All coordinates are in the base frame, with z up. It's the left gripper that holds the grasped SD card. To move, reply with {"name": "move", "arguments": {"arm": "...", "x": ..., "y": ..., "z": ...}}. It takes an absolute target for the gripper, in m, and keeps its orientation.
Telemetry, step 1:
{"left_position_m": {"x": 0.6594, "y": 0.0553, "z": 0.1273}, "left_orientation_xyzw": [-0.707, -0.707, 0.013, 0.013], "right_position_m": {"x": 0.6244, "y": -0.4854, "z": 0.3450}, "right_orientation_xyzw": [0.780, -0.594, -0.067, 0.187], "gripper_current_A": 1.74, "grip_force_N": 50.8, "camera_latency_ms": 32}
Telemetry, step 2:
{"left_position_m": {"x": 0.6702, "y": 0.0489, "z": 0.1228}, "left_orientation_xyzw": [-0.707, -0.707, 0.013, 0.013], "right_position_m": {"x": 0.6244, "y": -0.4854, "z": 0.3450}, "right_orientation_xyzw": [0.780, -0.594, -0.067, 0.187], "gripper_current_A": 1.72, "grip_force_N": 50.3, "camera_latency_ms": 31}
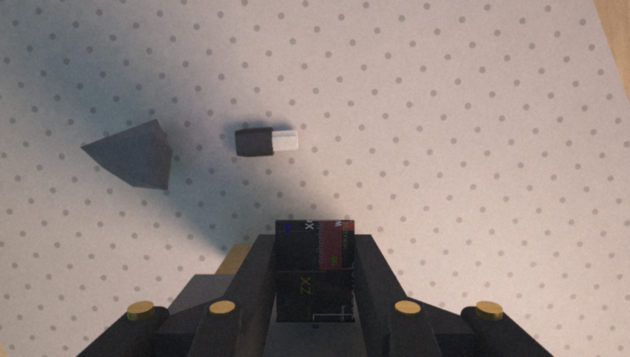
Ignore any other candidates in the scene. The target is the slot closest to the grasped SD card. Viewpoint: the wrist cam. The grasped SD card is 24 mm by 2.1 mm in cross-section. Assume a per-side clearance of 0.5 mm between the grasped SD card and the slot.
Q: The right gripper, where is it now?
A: {"x": 0.6244, "y": -0.4854, "z": 0.3450}
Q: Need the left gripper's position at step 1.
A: {"x": 0.6594, "y": 0.0553, "z": 0.1273}
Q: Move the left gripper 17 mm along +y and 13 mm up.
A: {"name": "move", "arguments": {"arm": "left", "x": 0.6702, "y": 0.0659, "z": 0.1358}}
